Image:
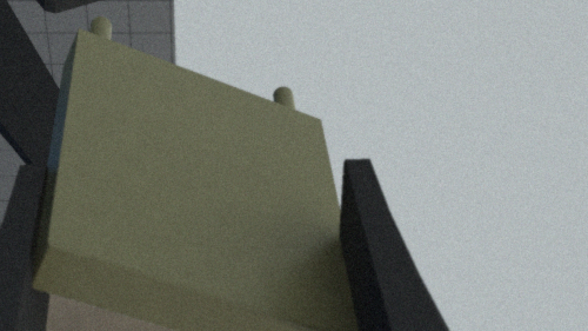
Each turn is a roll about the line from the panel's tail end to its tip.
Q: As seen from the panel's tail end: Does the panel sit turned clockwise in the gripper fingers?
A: Yes
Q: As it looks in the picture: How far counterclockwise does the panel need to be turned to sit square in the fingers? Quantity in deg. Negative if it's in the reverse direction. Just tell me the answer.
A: 24
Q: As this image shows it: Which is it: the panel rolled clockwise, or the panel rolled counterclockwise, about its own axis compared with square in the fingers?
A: Clockwise
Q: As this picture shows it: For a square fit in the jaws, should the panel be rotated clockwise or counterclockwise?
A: Counterclockwise
